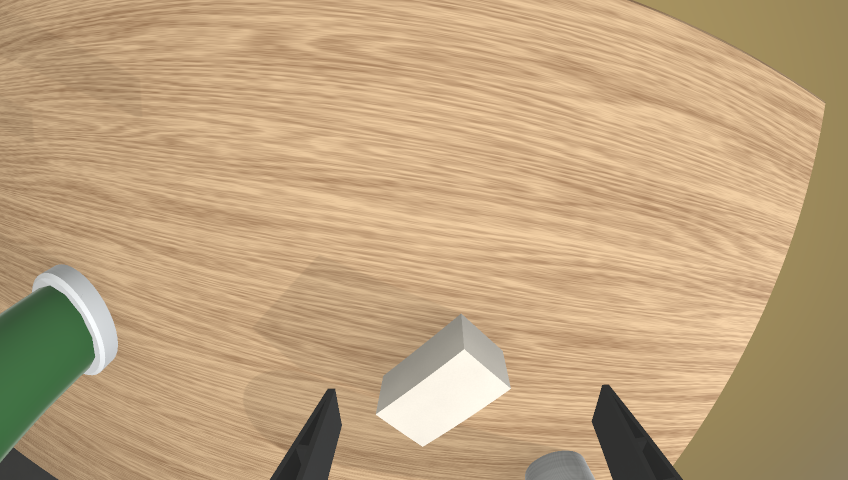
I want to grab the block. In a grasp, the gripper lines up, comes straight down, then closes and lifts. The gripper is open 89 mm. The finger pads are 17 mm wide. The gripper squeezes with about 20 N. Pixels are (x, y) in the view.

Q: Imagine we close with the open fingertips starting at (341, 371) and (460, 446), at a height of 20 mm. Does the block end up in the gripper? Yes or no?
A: Yes
